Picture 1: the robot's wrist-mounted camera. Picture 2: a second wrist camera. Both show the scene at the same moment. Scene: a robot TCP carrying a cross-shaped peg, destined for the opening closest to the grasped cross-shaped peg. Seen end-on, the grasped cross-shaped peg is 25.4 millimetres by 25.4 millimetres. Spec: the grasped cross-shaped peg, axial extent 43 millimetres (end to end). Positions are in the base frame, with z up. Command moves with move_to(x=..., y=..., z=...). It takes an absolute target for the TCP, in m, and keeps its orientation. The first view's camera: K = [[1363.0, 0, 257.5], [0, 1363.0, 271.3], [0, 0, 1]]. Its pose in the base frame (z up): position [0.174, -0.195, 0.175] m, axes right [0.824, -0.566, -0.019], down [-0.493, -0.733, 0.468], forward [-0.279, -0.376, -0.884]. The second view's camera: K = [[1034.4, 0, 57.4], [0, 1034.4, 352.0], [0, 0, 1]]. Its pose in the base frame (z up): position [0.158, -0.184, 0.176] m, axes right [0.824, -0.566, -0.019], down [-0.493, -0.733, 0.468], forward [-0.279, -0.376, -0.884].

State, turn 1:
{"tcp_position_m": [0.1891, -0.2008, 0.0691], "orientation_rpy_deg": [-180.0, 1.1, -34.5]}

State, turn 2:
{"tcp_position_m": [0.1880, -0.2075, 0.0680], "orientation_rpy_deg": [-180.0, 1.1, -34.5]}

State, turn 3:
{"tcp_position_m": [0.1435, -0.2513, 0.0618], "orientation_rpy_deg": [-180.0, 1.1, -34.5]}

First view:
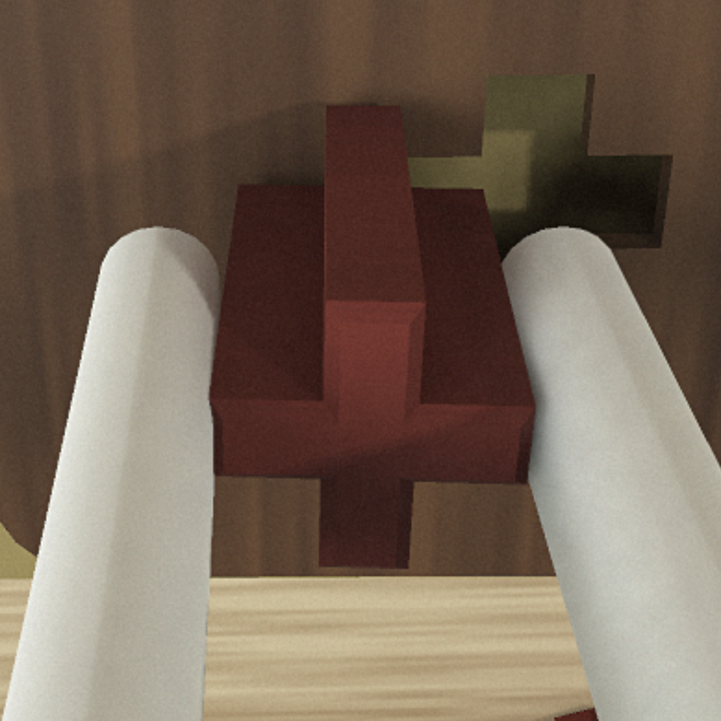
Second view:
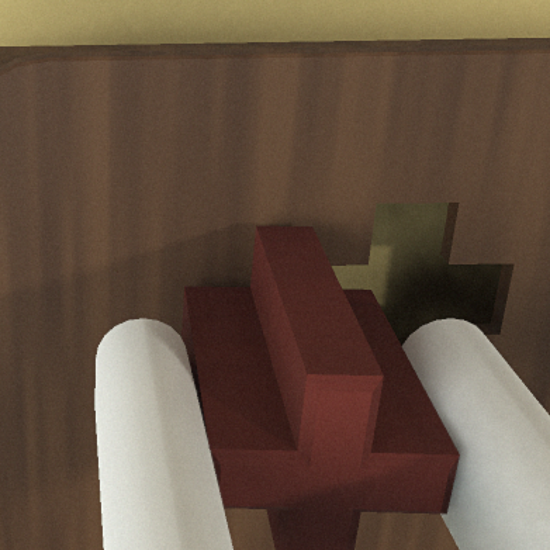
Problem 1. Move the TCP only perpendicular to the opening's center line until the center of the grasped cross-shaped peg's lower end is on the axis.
move_to(x=0.1590, y=-0.2613, z=0.0618)
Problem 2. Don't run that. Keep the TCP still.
move_to(x=0.1435, y=-0.2513, z=0.0618)
